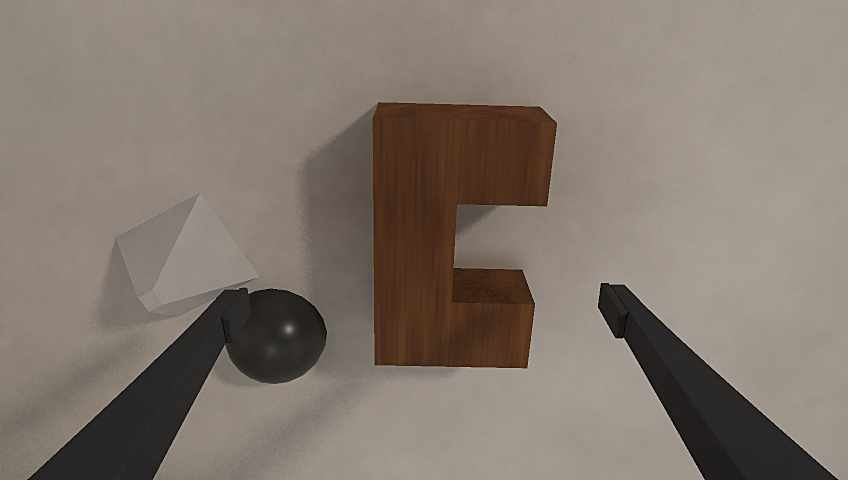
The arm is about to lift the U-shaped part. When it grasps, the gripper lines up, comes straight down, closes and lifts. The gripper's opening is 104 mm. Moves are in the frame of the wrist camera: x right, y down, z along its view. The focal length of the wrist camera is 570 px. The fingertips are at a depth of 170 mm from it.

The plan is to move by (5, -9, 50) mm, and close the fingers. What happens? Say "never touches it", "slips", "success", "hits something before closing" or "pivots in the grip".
success

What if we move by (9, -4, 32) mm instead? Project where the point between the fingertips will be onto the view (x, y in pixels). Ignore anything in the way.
(448, 276)

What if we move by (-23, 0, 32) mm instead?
(357, 288)

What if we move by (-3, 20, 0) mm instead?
(414, 363)

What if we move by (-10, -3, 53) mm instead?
(397, 276)
